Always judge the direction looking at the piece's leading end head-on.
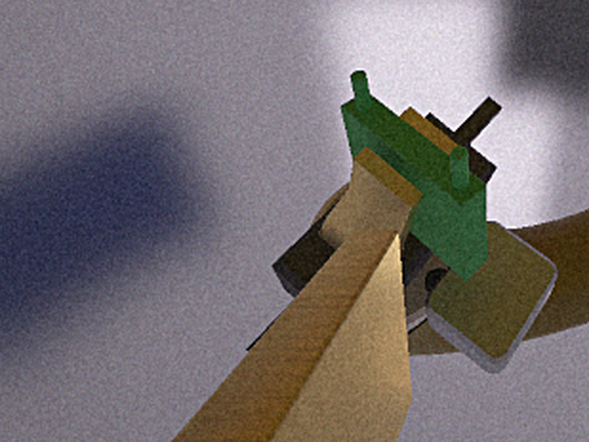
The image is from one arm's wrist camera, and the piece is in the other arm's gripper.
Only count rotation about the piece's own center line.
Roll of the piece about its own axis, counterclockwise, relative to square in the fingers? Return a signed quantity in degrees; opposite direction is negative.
-6
